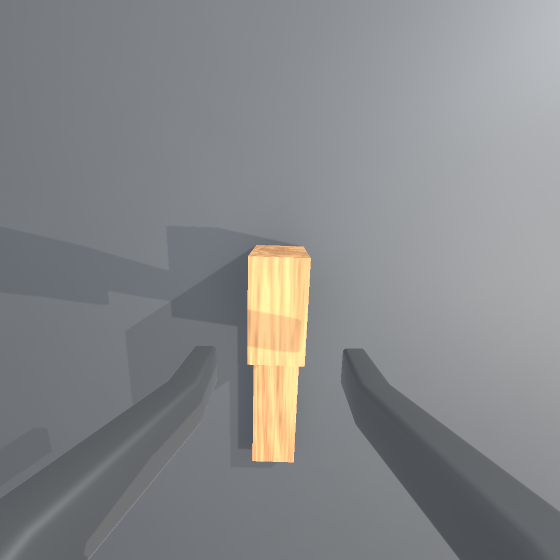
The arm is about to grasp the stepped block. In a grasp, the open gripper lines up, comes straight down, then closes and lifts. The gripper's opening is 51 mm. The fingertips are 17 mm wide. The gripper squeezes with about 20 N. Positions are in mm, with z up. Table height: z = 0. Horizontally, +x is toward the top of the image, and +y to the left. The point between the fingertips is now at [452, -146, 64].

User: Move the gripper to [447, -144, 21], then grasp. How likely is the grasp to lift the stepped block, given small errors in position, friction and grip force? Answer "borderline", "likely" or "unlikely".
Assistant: likely

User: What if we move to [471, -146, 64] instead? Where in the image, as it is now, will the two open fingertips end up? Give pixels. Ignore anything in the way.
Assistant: [214, 323] and [344, 325]

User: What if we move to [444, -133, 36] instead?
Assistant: [203, 351] and [303, 352]

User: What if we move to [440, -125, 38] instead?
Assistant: [188, 360] and [288, 362]

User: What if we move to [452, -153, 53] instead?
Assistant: [236, 352] and [351, 354]

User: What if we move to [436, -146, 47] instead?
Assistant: [226, 377] and [332, 379]

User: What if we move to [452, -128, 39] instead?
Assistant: [190, 338] and [293, 339]

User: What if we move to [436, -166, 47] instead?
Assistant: [267, 376] and [373, 378]

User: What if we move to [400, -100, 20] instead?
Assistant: [161, 403] and [245, 405]
